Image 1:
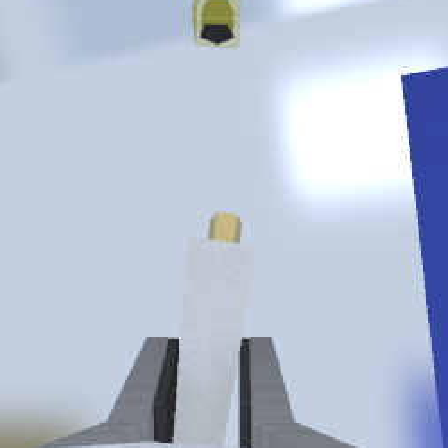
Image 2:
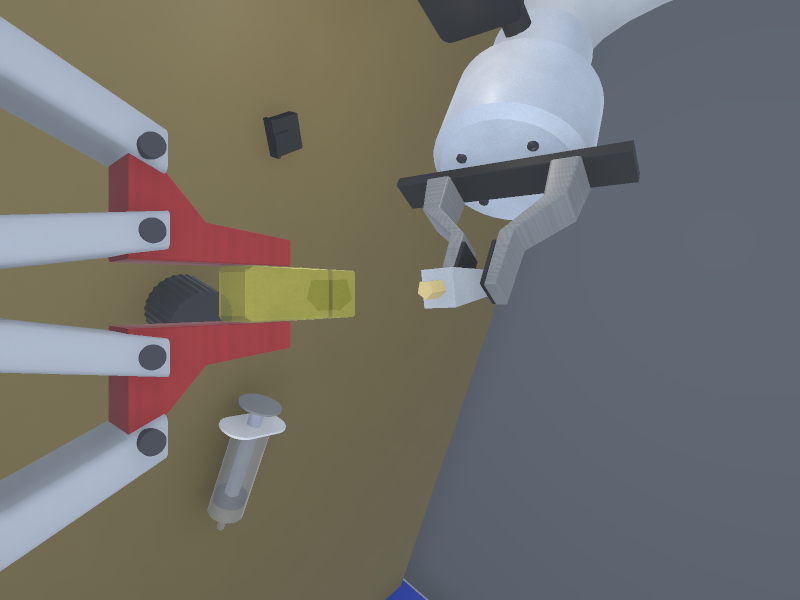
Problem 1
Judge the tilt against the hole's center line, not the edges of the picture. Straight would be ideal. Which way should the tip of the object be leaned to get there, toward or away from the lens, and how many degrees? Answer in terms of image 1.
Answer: Toward the lens, 4°
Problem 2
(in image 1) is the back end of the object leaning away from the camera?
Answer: no
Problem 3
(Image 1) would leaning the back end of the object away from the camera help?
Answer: yes
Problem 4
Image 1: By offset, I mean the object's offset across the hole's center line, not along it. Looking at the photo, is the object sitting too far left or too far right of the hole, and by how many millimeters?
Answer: Too far right, 4 mm
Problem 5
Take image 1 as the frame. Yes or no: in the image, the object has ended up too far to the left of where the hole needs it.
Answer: No
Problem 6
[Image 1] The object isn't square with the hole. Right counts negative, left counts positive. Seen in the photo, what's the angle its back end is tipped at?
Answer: 5°
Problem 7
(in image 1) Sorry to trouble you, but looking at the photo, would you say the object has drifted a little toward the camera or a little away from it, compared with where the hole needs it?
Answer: toward
